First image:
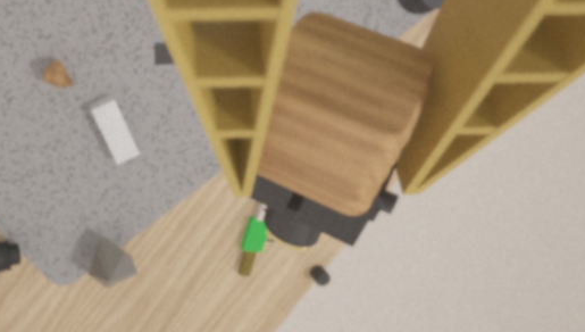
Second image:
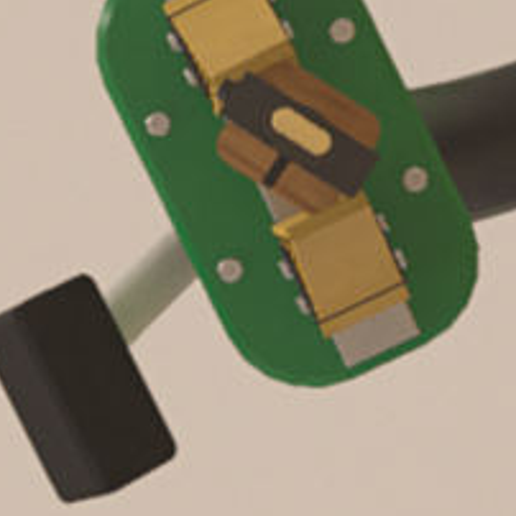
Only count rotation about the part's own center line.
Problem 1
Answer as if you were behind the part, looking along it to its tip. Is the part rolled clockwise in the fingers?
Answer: yes
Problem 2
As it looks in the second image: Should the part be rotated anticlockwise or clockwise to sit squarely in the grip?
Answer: clockwise
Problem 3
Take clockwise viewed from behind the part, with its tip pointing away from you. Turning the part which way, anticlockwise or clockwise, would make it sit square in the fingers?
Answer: anticlockwise
